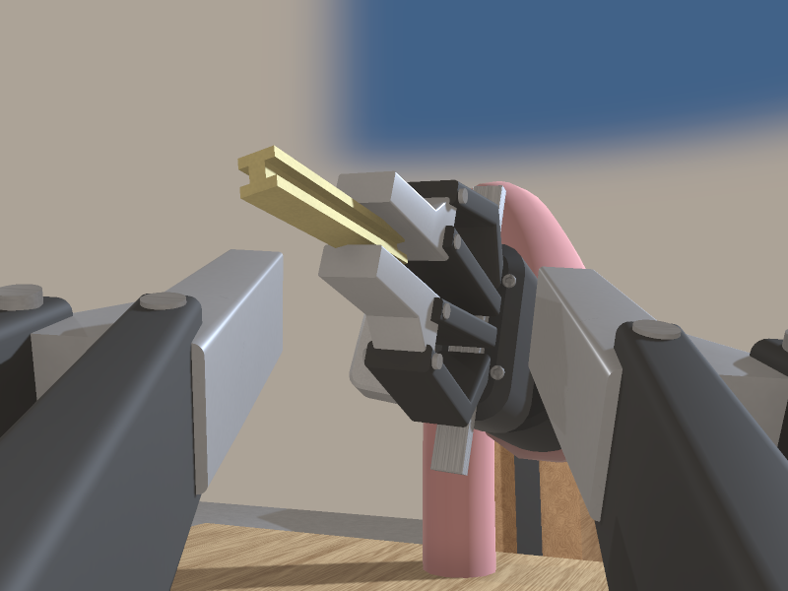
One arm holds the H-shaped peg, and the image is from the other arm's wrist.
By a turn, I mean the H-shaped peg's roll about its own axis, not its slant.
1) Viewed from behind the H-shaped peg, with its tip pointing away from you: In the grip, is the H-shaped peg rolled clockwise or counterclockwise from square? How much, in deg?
clockwise, 15.4°

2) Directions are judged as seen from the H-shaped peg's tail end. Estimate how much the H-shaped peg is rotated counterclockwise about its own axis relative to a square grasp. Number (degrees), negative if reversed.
-15.4

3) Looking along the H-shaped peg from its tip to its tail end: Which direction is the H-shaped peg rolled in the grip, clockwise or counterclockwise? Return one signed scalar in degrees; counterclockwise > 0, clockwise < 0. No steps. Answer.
15.4

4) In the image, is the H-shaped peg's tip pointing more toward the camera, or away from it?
toward
